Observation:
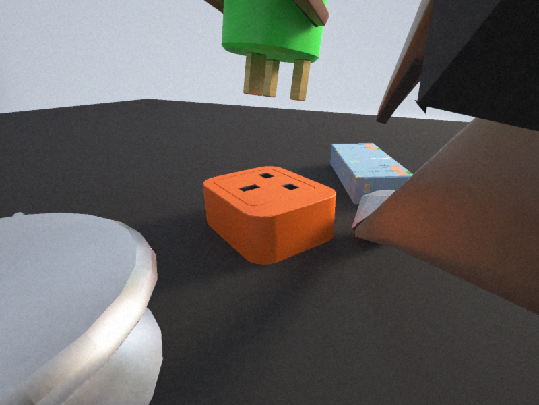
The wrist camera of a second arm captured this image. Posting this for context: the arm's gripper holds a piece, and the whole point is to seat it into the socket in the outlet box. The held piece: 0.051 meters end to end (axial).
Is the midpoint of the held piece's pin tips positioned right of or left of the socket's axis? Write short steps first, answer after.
Lower end at [266, 96], socket at [262, 184]
Gap along the axis ≈ 42.2 mm
Pushed straight in, it lands at [269, 182]
Its miss has a component of 7.0 px right
Scale that way ≈ 1.96 px/mm
Offset = 7.0 / 1.96 = 3.6 mm
Answer: Right
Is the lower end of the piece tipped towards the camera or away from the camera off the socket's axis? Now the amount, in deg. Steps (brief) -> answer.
If it were straight, the piece would be seen about 85° from end-on
It's seen about 90° from end-on
Its rear end leans 90 - 85 = 5° away from the camera, so its lower end points towards the camera
Answer: Towards, 5 deg
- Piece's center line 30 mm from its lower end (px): [273, 24]
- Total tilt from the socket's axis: 9 deg
